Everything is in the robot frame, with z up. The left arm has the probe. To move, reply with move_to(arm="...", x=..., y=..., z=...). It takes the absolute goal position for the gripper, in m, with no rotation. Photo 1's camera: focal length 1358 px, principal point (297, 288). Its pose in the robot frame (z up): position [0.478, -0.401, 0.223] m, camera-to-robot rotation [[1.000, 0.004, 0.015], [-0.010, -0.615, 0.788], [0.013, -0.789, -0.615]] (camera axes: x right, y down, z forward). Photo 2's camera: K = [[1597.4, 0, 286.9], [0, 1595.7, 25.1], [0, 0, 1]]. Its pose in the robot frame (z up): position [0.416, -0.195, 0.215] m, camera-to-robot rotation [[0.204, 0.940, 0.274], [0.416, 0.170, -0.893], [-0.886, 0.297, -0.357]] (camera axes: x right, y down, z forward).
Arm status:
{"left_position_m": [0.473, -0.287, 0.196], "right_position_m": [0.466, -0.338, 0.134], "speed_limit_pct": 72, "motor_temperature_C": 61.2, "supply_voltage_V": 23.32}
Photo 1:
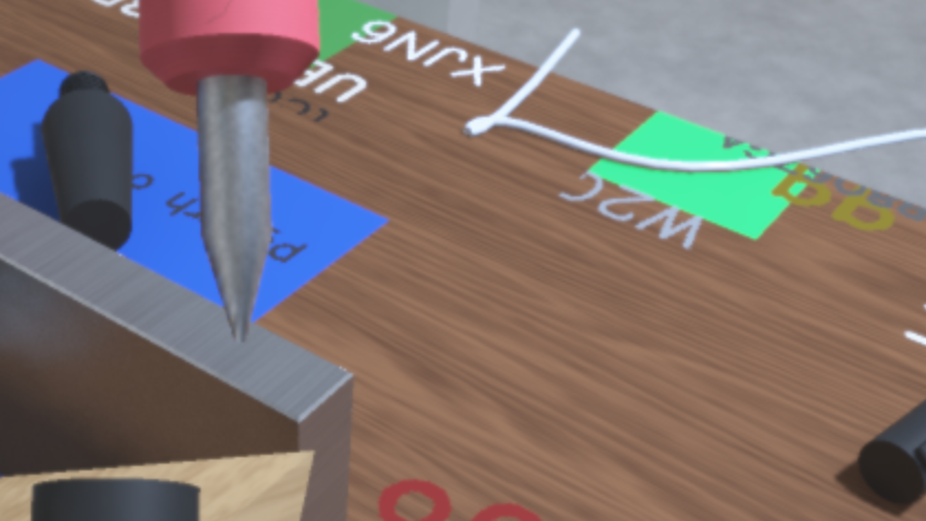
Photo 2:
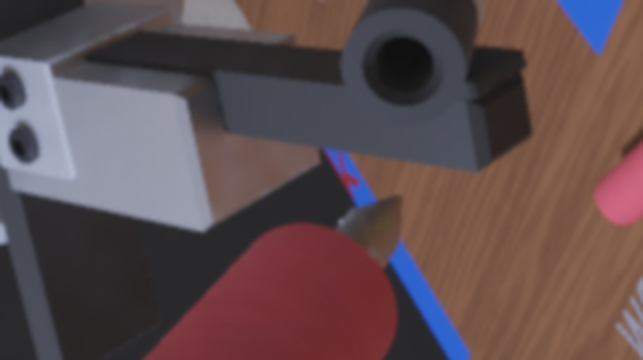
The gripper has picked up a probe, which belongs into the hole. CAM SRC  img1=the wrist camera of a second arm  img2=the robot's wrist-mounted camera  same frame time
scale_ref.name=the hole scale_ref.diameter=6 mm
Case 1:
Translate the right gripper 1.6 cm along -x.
move_to(arm="right", x=0.450, y=-0.338, z=0.134)
